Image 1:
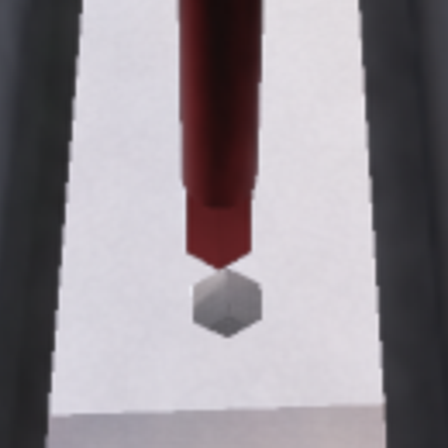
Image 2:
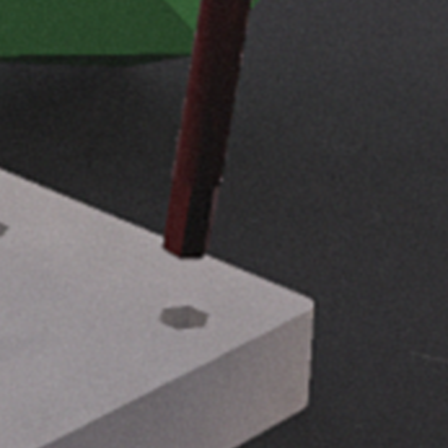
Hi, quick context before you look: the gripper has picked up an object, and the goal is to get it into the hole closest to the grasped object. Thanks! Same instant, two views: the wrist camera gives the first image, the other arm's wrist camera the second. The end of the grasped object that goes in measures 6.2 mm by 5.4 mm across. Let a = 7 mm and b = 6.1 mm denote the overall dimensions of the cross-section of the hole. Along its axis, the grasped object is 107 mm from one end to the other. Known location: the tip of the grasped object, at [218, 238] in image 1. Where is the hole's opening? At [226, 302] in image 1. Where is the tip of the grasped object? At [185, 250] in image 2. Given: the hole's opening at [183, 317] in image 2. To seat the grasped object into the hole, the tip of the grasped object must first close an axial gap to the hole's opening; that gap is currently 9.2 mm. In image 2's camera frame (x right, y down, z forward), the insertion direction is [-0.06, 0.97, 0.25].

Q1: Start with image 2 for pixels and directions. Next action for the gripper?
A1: Tilt the object's back end 6° left and 2° to the far side, pivoting on its tip. Then guide it straight in.
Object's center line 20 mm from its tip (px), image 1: [219, 103]
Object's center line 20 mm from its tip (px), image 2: [209, 103]
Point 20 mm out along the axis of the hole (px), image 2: [190, 169]
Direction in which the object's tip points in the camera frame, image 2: [-0.16, 0.95, 0.28]
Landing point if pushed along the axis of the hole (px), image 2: [181, 318]
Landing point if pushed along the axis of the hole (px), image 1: [222, 303]
